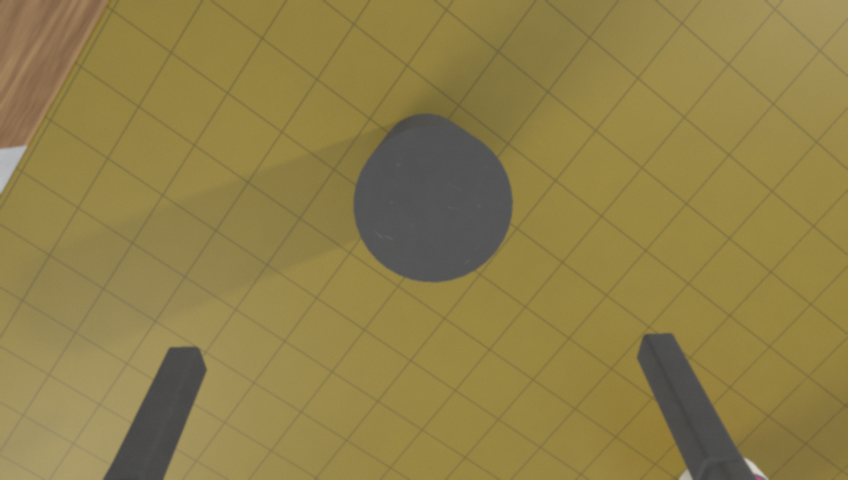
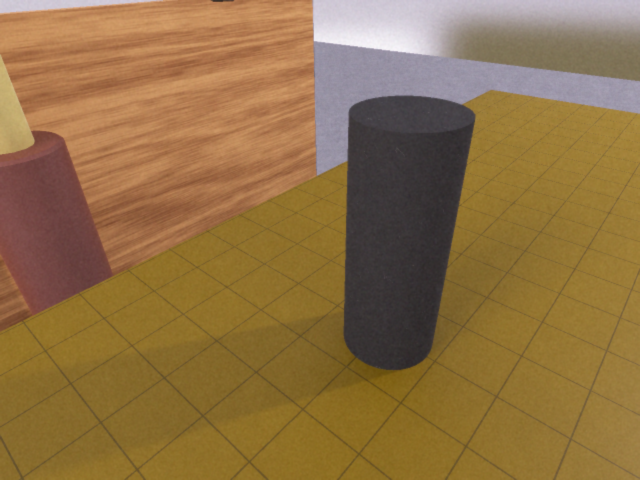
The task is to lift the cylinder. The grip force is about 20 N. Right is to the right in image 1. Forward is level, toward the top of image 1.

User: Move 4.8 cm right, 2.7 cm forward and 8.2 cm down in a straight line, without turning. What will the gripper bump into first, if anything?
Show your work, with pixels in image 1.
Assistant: Path of the gripper's tip: (422, 351) to (553, 179)
Height above the table: 15.2 cm to 7.0 cm
After 6.4 cm, a finger hits the cylinder at (362, 218).
Answer: The cylinder
